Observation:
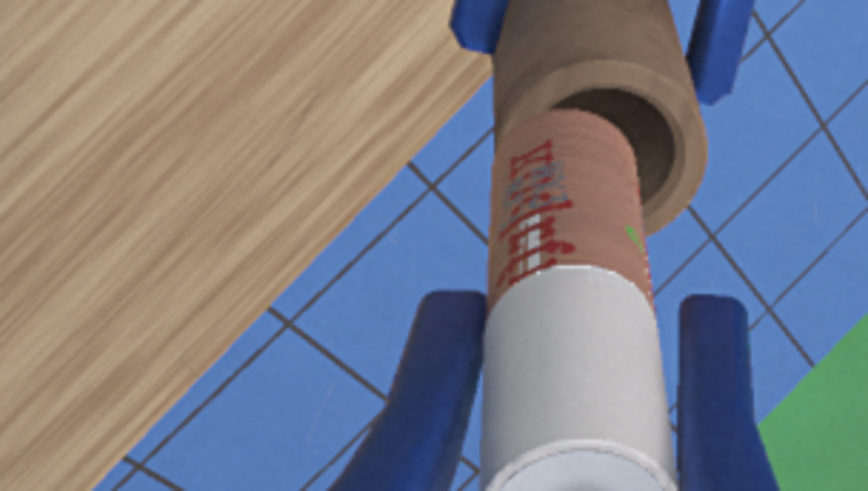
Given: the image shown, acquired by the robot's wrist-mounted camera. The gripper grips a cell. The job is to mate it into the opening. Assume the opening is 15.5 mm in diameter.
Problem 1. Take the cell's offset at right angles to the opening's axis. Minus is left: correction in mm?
4.0 mm
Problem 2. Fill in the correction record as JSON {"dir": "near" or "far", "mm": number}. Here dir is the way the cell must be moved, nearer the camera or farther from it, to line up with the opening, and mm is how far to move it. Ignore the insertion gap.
{"dir": "far", "mm": 3.0}
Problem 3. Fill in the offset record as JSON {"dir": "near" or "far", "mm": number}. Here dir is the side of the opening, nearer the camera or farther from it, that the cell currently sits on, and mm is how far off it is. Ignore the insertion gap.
{"dir": "near", "mm": 3.0}
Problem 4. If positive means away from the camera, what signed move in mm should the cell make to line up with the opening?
+3.0 mm
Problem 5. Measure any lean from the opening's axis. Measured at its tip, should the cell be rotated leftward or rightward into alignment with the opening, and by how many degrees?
Leftward, 2°
